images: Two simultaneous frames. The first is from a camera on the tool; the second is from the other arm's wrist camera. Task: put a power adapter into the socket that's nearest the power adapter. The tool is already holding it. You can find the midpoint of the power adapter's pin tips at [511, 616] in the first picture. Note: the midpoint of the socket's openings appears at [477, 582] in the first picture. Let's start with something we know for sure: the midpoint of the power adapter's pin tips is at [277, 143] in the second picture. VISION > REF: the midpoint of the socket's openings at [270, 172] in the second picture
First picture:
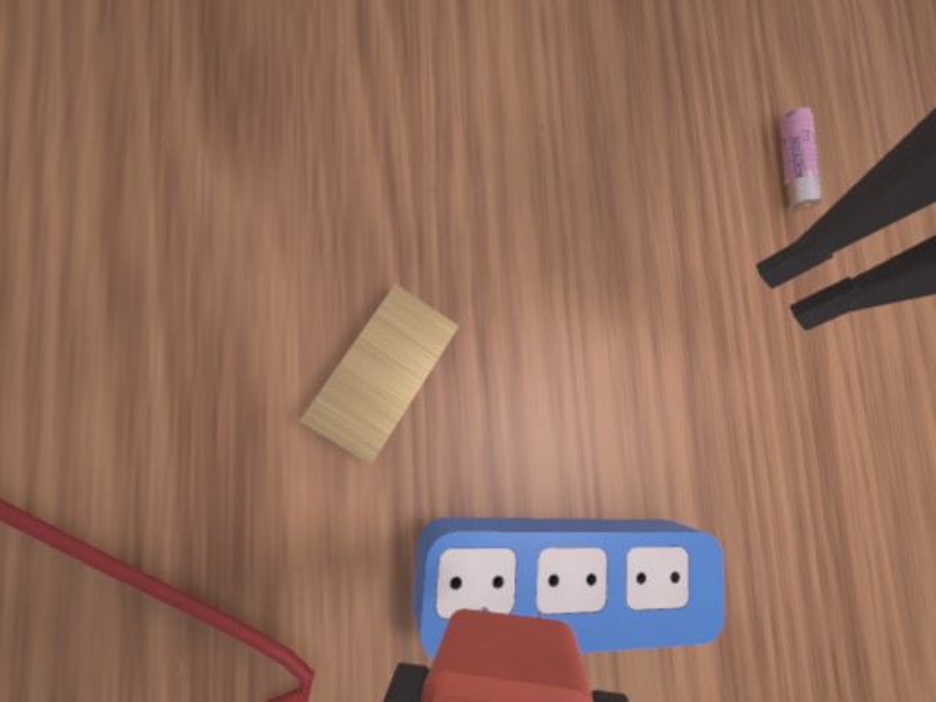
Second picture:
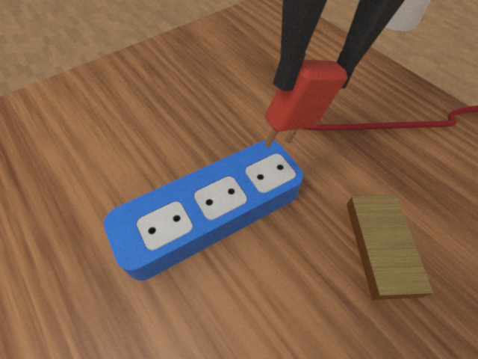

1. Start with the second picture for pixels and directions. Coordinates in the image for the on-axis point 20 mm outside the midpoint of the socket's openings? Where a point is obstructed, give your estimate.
[272, 156]

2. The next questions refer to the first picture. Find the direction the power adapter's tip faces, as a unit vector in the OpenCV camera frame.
[0.12, 0.18, 0.98]

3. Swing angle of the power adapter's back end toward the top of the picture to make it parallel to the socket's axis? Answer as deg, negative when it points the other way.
-3

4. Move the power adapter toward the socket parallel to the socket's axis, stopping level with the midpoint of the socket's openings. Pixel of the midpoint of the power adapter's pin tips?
[479, 573]

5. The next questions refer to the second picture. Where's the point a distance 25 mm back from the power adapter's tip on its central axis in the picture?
[294, 114]

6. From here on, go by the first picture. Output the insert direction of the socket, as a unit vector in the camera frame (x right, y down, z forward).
[-0.25, 0.13, 0.96]

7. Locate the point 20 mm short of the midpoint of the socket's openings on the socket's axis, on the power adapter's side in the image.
[491, 602]

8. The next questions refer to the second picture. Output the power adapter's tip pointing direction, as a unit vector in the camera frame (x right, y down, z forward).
[-0.34, 0.64, 0.69]

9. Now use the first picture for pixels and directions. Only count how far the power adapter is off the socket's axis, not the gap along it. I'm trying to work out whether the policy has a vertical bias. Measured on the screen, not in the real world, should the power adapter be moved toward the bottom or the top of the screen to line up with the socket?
Bottom

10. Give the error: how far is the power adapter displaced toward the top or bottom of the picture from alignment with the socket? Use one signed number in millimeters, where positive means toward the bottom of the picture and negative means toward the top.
-3.5 mm

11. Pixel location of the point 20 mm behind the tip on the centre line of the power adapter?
[510, 644]

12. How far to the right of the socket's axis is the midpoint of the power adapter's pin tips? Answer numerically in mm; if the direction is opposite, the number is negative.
1.1

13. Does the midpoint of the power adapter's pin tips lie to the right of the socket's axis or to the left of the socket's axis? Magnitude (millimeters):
Right, 1.1 mm

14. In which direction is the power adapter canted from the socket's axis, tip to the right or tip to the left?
Right

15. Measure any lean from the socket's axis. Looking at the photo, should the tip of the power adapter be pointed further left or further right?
It should be pointed further left.

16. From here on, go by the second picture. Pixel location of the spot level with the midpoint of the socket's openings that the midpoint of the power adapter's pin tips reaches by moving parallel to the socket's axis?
[272, 175]

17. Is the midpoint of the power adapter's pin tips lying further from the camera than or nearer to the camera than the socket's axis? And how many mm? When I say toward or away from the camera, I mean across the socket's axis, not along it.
Nearer, 3.2 mm

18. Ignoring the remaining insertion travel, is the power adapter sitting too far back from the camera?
No.
